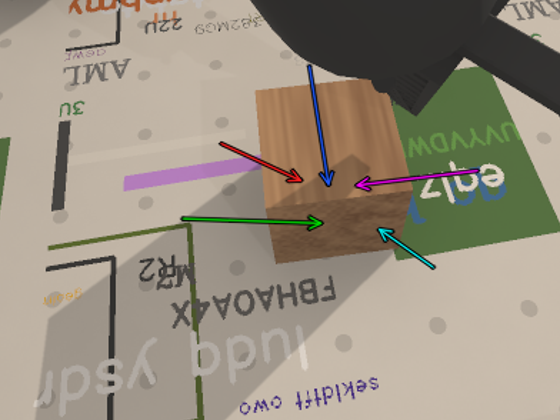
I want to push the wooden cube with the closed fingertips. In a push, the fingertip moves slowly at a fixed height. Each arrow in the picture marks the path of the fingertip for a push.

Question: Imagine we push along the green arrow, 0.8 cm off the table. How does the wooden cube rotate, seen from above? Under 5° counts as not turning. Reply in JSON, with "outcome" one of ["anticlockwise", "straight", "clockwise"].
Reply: {"outcome": "anticlockwise"}
